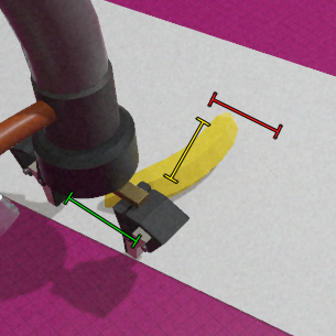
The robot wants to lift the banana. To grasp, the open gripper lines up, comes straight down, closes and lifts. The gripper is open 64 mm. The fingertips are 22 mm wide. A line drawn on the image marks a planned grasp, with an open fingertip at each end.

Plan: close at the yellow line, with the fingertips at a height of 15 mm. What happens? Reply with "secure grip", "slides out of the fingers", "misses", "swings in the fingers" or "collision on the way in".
collision on the way in
